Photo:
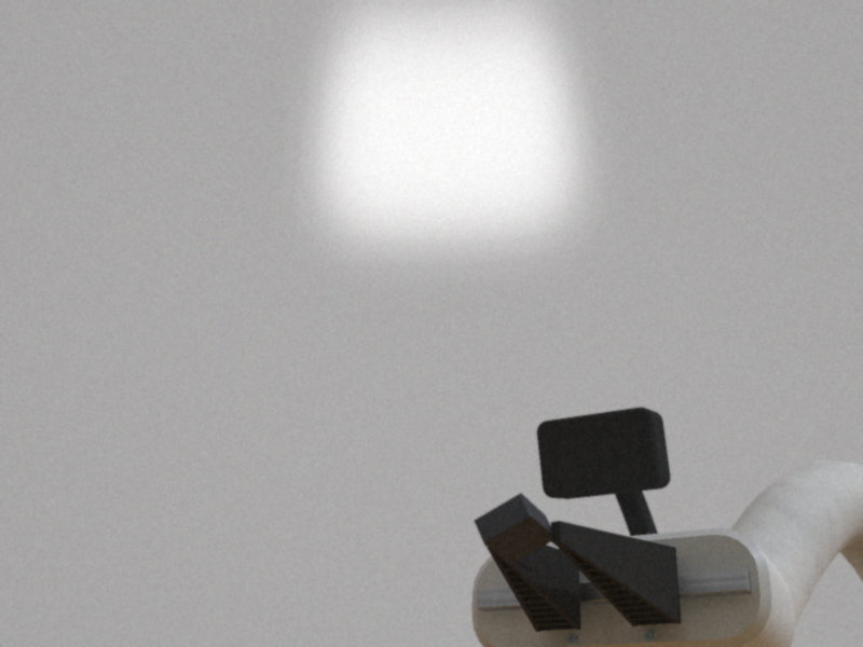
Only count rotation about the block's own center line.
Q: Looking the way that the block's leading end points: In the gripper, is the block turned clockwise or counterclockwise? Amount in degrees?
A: 25° clockwise
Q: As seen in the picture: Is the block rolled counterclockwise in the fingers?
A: yes
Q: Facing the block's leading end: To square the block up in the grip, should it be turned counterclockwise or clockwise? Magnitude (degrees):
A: 25° clockwise
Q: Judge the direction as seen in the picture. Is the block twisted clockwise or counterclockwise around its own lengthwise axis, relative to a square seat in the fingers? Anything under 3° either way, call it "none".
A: counterclockwise
